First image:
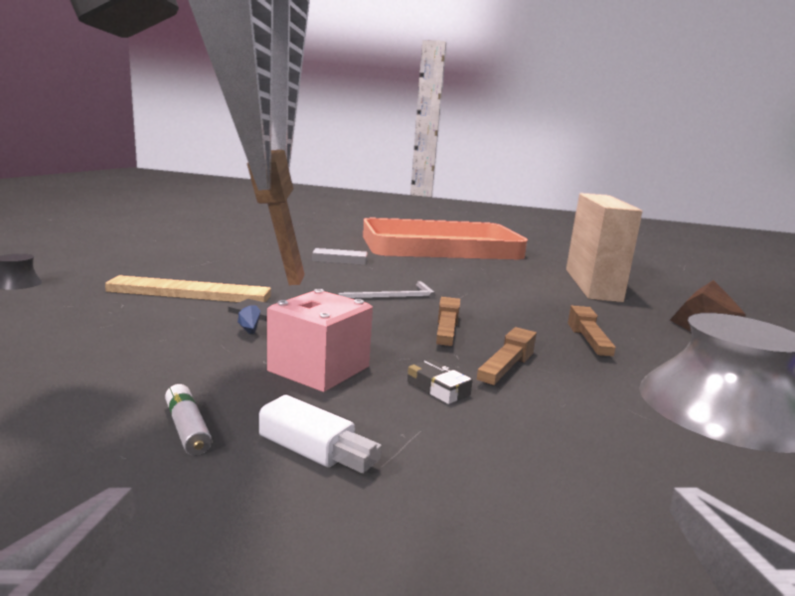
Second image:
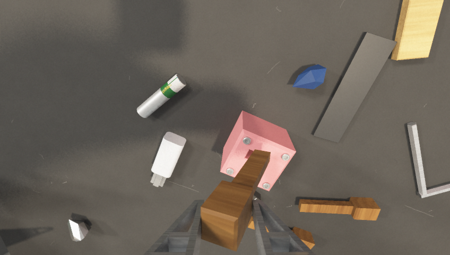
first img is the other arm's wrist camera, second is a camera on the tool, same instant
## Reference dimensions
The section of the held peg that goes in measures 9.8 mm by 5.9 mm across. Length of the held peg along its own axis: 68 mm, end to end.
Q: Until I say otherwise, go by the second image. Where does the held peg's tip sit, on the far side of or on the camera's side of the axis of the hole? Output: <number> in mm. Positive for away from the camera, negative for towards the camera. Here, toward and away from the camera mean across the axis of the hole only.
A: -8
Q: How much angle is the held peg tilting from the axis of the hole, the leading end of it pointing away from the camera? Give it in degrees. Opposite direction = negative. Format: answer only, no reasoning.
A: 11
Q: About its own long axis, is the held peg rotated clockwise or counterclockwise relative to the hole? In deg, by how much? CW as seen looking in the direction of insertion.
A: counterclockwise, 24°
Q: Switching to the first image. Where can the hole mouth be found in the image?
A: (310, 304)
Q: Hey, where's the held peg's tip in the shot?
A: (296, 280)
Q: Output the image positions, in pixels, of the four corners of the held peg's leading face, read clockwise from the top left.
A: (294, 274), (304, 274), (299, 285), (288, 285)
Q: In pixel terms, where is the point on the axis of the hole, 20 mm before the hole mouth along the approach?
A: (311, 266)
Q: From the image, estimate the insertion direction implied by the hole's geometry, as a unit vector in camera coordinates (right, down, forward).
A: [-0.07, 0.95, 0.31]
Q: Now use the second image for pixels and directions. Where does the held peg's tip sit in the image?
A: (262, 155)
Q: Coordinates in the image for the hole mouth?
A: (254, 157)
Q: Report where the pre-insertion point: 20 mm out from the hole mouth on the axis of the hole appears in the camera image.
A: (256, 175)
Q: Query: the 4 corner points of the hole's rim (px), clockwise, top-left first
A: (249, 149), (264, 156), (259, 164), (244, 158)
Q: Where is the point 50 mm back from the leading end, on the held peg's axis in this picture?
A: (234, 201)
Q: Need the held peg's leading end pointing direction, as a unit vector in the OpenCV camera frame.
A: [0.38, -0.27, 0.89]
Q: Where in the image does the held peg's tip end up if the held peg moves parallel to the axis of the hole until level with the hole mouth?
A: (260, 146)
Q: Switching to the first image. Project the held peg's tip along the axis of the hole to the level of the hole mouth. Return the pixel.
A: (296, 300)
